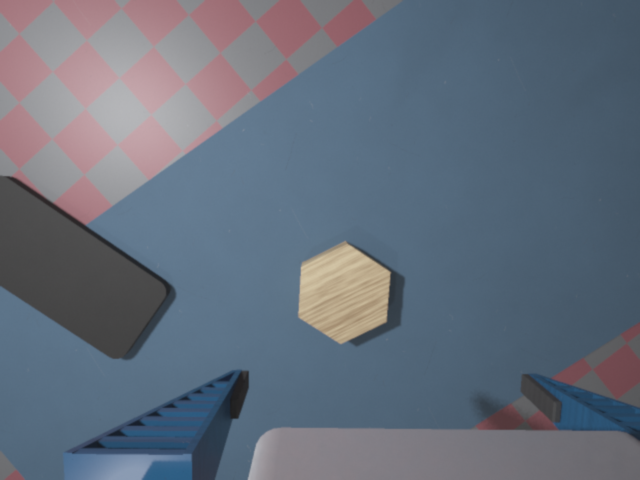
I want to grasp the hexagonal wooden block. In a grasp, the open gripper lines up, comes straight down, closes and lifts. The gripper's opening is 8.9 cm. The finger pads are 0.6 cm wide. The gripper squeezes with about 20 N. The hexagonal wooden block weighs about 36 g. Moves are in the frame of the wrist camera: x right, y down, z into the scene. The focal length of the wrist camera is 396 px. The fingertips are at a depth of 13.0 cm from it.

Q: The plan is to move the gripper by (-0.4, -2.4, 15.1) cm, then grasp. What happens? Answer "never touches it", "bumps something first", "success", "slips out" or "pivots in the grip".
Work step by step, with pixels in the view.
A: Open fingertips: (281, 270) and (407, 272)
Their height above the table: 1.2 cm
Way in: clear.
The fingers overlap it by 0.6 cm from their tips.
Width at the pads: 6.1 cm
Once gripped, the pads press on it head-on.
Weight: about 36 g
Center of mass: (343, 291), 1.6 cm horizontally from the middle of where it's gripped
The pads can hold that.
Answer: success

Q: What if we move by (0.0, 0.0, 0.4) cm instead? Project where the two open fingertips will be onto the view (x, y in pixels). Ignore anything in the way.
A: (252, 374) and (514, 378)

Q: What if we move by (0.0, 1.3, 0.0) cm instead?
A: (249, 418) and (520, 421)

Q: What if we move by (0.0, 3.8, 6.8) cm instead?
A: (273, 407) and (451, 409)

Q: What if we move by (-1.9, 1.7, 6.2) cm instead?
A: (232, 368) and (415, 370)

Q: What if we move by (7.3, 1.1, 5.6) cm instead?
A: (426, 361) and (614, 363)

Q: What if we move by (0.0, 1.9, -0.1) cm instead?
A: (248, 438) and (522, 440)

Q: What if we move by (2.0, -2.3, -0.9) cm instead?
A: (311, 314) and (602, 318)
